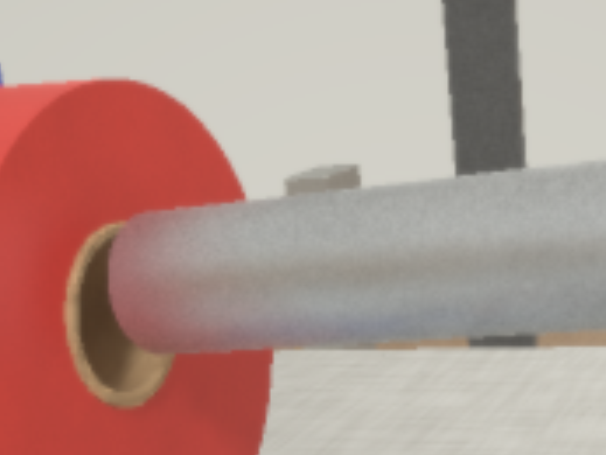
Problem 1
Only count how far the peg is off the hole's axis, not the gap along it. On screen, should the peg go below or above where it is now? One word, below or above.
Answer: below
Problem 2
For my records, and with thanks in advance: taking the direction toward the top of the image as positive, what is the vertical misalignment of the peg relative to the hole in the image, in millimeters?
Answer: +5.0 mm
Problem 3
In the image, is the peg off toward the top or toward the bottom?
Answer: Top
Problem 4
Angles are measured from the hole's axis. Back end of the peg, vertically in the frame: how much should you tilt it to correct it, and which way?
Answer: 4°, down
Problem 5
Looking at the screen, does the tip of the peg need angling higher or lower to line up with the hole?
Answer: Higher
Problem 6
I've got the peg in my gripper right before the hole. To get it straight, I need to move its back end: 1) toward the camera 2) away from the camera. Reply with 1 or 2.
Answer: 2
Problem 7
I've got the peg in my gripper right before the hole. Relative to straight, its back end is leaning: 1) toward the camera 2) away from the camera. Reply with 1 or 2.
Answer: 1
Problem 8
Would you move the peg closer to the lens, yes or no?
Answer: No
